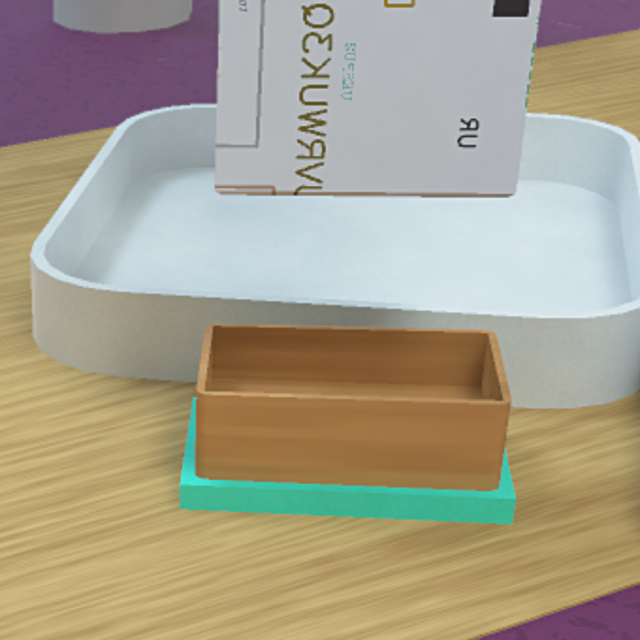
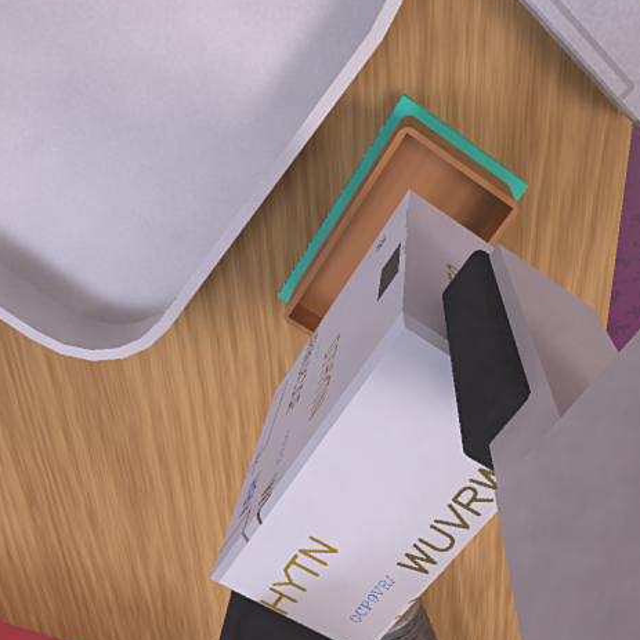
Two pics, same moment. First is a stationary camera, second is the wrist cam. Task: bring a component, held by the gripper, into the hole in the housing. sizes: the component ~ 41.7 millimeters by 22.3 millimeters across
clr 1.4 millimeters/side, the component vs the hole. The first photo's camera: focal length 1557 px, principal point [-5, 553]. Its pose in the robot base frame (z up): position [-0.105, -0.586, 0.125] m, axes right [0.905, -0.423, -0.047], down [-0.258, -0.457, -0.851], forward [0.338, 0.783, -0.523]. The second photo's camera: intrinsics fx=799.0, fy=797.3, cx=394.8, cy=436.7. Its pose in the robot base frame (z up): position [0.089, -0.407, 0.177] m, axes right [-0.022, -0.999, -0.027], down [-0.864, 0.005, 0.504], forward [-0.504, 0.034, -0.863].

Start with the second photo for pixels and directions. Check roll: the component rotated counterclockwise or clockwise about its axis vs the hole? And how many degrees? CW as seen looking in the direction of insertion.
0°
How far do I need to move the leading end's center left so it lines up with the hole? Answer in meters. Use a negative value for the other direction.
0.0006
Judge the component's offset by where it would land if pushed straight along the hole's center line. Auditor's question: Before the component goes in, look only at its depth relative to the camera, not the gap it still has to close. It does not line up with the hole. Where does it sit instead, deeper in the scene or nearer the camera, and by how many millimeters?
Deeper in the scene, 1.1 mm
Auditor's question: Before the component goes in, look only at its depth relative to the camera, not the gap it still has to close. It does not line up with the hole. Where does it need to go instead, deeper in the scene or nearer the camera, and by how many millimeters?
Nearer the camera, 1.1 mm
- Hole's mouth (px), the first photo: [350, 361]
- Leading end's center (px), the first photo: [360, 173]
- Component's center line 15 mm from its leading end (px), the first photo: [368, 71]
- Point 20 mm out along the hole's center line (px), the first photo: [359, 240]
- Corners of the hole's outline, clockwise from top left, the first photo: [213, 325], [488, 332], [503, 400], [204, 391]
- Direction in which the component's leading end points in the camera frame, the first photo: [0.05, 0.85, 0.52]
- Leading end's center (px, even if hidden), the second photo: [394, 328]
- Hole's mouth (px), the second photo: [396, 264]
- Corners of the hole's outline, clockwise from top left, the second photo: [406, 132], [513, 208], [387, 377], [288, 317]
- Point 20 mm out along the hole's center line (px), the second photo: [393, 299]
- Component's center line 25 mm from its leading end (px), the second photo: [389, 395]
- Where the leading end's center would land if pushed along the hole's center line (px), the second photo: [398, 270]
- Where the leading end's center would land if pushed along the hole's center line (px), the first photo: [345, 363]
